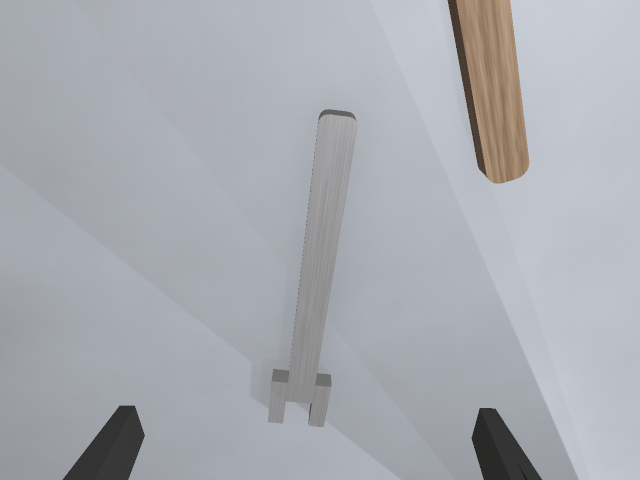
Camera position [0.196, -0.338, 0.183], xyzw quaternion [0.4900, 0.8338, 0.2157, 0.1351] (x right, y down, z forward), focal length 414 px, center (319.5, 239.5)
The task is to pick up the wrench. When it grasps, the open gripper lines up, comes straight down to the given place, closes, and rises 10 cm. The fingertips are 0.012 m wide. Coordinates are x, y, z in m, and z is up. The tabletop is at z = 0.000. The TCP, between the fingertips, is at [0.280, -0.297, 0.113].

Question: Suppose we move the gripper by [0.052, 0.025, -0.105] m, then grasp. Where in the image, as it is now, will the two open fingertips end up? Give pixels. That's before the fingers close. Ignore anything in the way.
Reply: [231, 323] and [390, 324]

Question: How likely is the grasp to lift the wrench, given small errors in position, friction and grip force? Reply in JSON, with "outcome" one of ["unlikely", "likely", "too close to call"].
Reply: {"outcome": "too close to call"}

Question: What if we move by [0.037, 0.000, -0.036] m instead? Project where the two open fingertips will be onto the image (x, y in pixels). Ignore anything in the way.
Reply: [149, 392] and [381, 393]

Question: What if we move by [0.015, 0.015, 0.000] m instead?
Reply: [174, 467] and [481, 470]

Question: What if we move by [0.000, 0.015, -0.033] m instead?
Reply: [221, 351] and [480, 352]
